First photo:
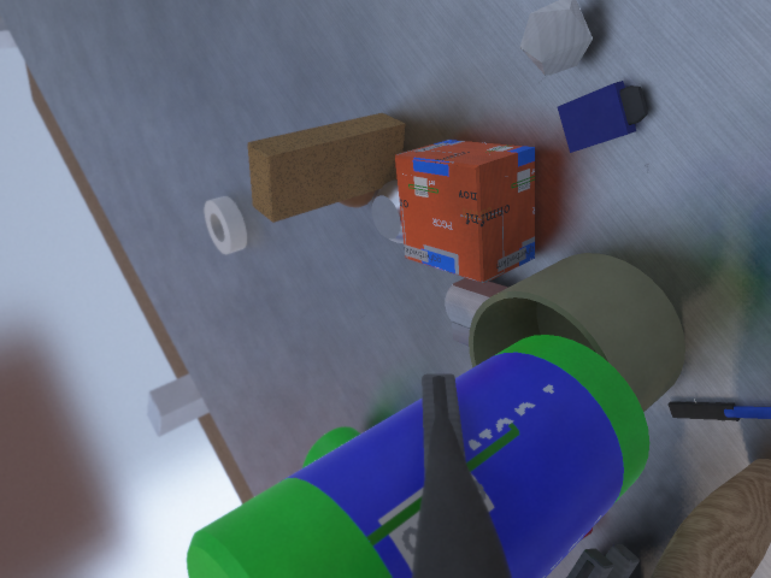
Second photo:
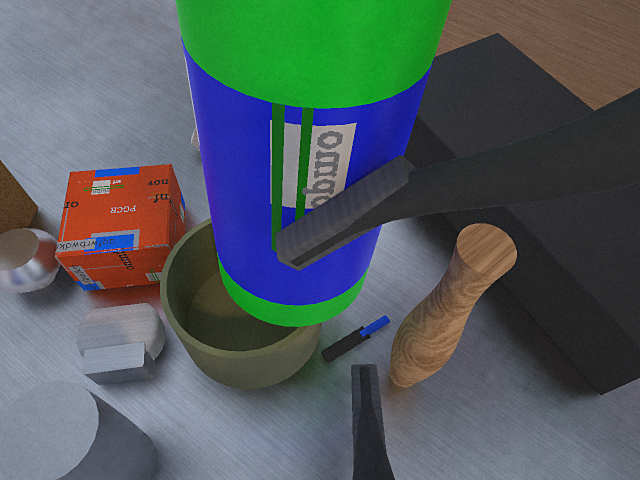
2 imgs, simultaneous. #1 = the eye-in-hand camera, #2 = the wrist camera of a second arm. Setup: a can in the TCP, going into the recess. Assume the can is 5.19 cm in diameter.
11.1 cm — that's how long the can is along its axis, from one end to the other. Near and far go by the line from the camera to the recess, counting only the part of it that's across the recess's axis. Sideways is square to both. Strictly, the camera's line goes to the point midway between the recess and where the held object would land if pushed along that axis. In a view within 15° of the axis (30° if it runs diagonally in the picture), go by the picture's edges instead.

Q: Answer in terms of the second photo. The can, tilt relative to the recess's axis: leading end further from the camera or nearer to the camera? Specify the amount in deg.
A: 3.7° nearer
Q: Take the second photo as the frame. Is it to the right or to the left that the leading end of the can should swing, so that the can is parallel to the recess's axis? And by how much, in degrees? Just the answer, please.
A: 3.2° right
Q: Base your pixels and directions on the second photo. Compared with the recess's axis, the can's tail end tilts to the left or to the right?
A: Right
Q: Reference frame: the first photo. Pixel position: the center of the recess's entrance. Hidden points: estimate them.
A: (535, 375)
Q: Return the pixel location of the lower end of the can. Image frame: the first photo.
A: (567, 412)
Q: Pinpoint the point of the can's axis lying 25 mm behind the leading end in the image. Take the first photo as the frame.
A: (519, 450)
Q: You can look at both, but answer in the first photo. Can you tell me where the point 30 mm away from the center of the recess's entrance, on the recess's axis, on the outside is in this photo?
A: (475, 416)
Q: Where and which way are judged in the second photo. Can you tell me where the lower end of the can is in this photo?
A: (293, 262)
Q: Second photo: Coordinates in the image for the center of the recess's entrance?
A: (244, 277)
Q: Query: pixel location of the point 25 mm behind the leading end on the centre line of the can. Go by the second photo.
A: (296, 219)
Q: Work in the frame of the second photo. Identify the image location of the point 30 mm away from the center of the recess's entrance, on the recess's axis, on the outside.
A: (235, 233)
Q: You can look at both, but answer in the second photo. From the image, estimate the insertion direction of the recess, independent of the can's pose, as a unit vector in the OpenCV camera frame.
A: [-0.04, 0.53, 0.85]
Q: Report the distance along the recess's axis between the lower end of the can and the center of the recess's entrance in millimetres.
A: 8.7 mm
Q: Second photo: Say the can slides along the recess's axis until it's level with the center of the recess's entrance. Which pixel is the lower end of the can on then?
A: (294, 273)
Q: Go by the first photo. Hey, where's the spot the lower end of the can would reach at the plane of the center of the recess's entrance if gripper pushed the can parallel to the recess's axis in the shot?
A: (583, 399)
